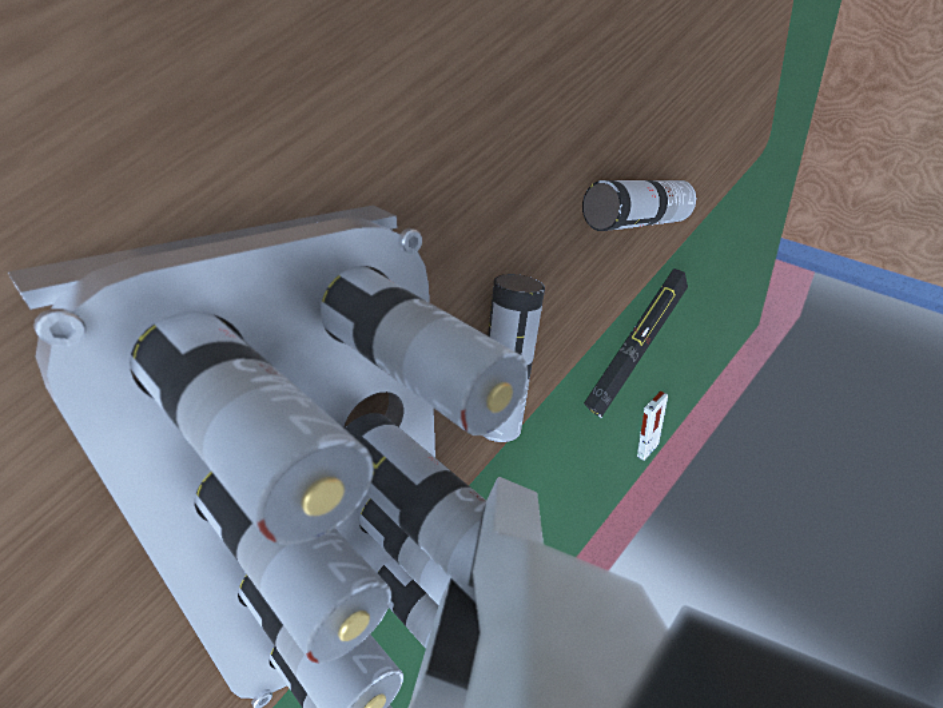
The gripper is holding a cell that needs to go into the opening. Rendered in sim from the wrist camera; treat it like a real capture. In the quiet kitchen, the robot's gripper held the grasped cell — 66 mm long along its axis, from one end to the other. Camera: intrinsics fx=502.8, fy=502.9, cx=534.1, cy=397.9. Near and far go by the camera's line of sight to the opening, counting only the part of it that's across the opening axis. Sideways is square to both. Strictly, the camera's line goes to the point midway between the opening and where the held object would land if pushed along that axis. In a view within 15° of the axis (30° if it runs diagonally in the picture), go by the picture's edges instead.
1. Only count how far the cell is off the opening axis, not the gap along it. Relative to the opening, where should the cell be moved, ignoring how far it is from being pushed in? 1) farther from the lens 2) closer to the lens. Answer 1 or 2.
1

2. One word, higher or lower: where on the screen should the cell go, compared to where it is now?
higher

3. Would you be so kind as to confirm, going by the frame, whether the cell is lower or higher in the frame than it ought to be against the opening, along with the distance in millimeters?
Lower, 5.9 mm

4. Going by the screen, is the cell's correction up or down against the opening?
The correction is up on the screen.
